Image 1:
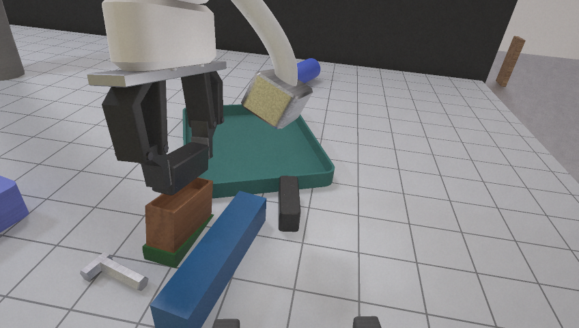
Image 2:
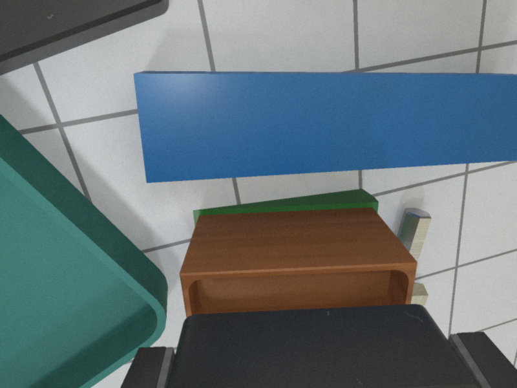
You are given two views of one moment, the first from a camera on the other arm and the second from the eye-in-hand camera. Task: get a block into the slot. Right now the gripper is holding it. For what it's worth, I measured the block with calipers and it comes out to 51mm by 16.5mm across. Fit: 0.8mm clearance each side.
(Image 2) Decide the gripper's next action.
It's lined up and straight, so guide it straight in.
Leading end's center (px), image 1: (182, 179)
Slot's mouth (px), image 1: (182, 191)
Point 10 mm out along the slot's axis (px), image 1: (182, 179)
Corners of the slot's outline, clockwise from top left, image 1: (148, 204), (189, 175), (210, 180), (173, 211)
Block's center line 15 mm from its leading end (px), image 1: (182, 159)
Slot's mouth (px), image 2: (298, 305)
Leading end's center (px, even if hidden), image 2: (304, 336)
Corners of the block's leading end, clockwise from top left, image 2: (187, 314), (422, 303), (412, 355), (195, 365)
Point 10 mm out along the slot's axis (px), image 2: (304, 337)
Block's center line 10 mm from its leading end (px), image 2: (312, 377)
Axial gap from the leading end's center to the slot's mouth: 0.97 cm
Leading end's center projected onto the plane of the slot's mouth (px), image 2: (298, 305)
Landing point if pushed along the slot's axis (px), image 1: (182, 191)

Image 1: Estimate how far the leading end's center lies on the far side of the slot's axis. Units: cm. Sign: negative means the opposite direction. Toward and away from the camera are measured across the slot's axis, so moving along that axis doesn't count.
0.00
